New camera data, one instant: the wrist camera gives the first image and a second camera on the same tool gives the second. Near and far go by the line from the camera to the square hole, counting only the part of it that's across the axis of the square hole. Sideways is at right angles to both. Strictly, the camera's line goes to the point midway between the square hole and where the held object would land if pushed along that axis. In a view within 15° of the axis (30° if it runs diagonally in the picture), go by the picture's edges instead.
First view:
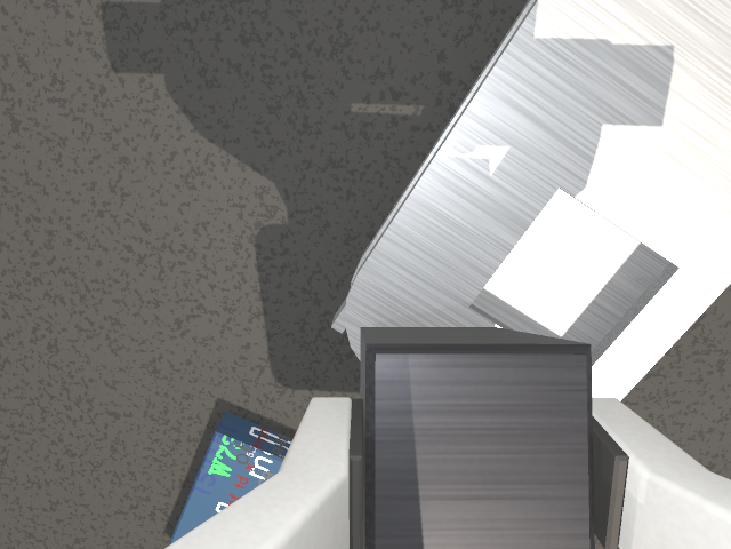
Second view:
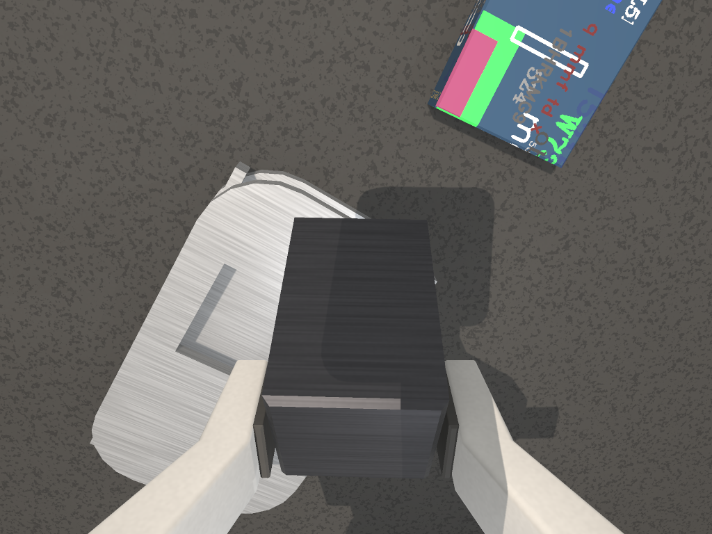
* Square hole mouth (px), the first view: [571, 288]
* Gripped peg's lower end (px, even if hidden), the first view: [428, 395]
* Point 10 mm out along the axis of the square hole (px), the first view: [587, 305]
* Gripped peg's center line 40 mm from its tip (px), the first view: [470, 447]
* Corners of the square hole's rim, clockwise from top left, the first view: [559, 187], [679, 267], [582, 377], [468, 307]
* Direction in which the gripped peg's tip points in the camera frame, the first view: [-0.03, 0.05, 1.00]
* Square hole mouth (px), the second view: [250, 333]
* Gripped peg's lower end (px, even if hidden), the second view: [360, 262]
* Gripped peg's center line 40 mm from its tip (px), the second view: [355, 413]
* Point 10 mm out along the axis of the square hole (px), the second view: [245, 354]
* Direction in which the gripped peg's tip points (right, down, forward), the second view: [0.03, -0.71, 0.71]
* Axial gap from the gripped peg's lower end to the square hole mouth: 6.2 mm
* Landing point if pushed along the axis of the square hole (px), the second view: [358, 252]
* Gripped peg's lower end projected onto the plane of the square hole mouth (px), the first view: [426, 380]
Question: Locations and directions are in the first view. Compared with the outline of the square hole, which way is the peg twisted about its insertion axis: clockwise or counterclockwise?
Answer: It's twisted counterclockwise.
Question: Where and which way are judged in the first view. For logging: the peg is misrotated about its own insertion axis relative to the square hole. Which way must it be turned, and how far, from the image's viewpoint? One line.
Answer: clockwise 32 degrees
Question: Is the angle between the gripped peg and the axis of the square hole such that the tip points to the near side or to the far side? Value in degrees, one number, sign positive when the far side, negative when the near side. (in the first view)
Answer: 18
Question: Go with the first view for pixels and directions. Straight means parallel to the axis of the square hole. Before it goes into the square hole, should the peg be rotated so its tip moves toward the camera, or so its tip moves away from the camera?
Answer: It should be rotated so its tip moves toward the camera.
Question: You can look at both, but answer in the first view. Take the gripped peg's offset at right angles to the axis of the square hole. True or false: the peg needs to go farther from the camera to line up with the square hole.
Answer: False
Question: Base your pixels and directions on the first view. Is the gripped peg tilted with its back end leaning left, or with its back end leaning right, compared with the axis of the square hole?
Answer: Right
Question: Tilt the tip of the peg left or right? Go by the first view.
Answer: Right
